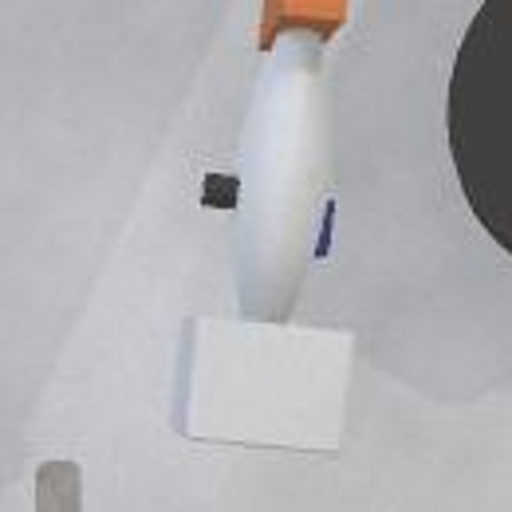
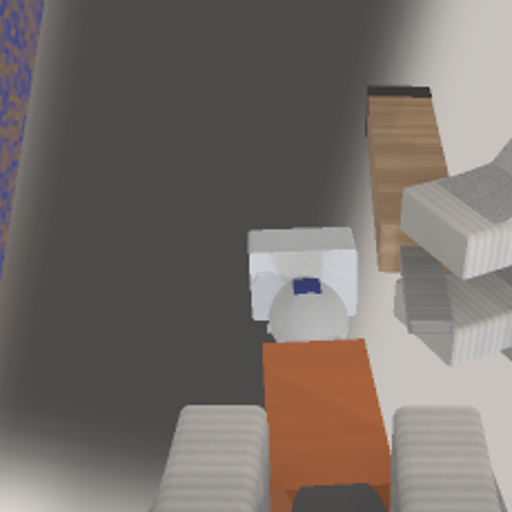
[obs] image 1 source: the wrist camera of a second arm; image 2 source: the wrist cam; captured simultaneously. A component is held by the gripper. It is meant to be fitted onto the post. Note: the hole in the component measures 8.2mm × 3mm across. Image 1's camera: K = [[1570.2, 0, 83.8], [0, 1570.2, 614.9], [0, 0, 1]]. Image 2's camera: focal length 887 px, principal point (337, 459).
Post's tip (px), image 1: (59, 461)
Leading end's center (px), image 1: (250, 440)
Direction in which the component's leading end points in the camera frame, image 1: [-0.10, 0.98, 0.17]
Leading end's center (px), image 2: (300, 261)
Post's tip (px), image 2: (431, 329)
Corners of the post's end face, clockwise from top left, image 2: (412, 325), (449, 326), (448, 333), (412, 332)
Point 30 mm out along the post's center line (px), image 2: (448, 440)
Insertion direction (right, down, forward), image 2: [-0.01, -0.69, 0.73]
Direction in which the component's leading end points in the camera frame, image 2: [-0.09, -0.61, 0.79]
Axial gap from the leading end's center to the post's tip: 1.7 mm
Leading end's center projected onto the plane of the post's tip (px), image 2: (300, 256)
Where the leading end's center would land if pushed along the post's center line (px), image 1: (249, 462)
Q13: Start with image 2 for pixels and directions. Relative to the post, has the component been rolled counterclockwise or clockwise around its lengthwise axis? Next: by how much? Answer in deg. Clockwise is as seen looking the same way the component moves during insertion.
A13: Counterclockwise, 1.0°
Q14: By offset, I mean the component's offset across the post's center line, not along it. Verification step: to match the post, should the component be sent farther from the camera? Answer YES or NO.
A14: YES
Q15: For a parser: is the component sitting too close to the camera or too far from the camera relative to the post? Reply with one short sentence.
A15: It is too close to the camera.
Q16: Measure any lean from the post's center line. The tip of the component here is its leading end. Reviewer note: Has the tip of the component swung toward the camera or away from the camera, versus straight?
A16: The tip has swung 5.4° away from the camera.
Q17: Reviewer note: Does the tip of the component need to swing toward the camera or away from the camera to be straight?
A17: The tip needs to swing 5.4° toward the camera.
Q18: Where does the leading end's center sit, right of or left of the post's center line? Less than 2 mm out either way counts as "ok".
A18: Left
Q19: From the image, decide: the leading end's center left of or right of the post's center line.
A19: Left
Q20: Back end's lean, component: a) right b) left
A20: a
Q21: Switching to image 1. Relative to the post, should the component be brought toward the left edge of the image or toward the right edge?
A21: It should be brought toward the left edge.
